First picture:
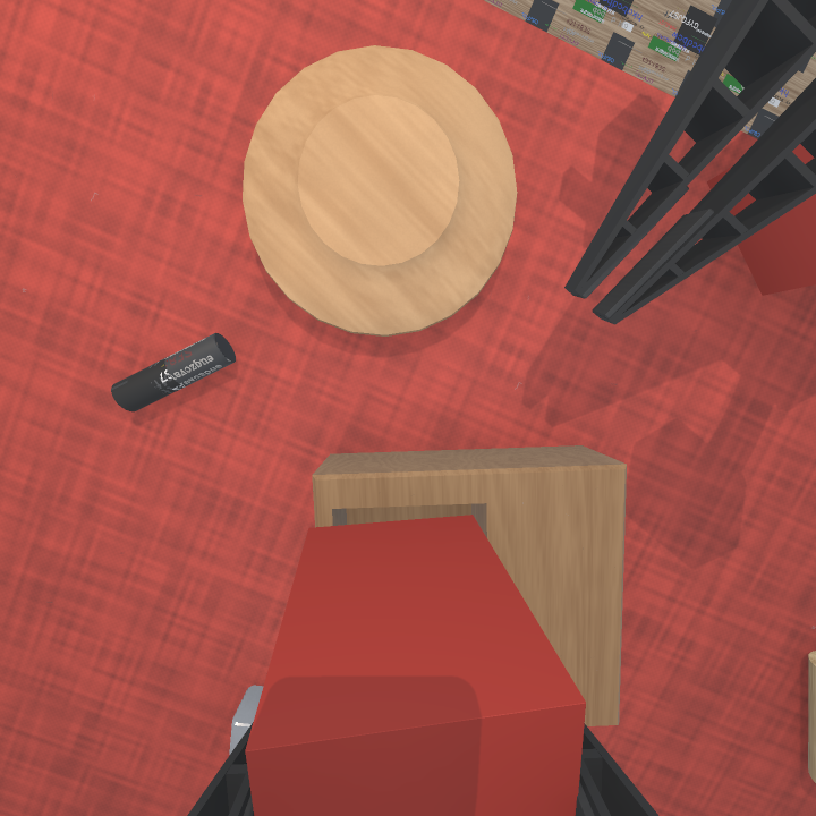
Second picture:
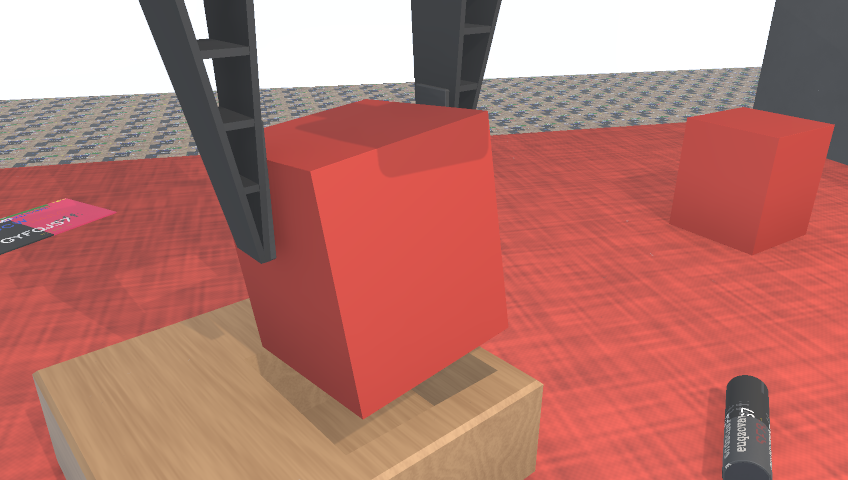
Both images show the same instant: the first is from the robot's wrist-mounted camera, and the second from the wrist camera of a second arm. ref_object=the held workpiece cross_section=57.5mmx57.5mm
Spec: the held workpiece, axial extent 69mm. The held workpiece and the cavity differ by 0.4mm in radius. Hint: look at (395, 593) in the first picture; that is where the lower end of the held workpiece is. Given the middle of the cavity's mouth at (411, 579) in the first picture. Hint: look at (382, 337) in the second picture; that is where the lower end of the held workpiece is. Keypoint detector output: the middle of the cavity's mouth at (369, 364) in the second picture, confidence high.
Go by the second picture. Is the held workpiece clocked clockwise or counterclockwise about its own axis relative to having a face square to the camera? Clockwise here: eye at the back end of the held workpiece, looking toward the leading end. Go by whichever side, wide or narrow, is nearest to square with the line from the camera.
Counterclockwise

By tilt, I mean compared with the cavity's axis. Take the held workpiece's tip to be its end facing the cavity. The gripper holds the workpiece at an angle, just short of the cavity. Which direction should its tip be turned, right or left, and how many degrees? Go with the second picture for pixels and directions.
Left, 7.8 degrees

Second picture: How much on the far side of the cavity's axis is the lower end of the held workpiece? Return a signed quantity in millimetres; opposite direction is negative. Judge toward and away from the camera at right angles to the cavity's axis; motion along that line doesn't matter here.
4

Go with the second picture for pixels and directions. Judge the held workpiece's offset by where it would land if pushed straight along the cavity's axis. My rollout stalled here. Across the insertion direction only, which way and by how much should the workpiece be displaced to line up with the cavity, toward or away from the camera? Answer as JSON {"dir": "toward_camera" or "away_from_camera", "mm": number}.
{"dir": "toward_camera", "mm": 4}

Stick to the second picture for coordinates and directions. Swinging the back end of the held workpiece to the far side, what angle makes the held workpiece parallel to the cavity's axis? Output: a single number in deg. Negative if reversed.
-1.2
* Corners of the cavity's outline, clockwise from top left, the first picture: (331, 508), (486, 503), (488, 646), (339, 652)
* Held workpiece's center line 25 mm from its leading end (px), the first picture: (402, 650)
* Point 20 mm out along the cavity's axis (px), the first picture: (413, 613)
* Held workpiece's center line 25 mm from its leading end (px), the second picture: (369, 268)
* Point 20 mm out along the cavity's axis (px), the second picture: (367, 310)
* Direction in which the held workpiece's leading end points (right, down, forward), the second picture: [0.13, 0.91, 0.39]
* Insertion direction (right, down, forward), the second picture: [0.00, 0.92, 0.40]
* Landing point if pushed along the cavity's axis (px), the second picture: (383, 356)
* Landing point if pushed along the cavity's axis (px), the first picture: (395, 581)
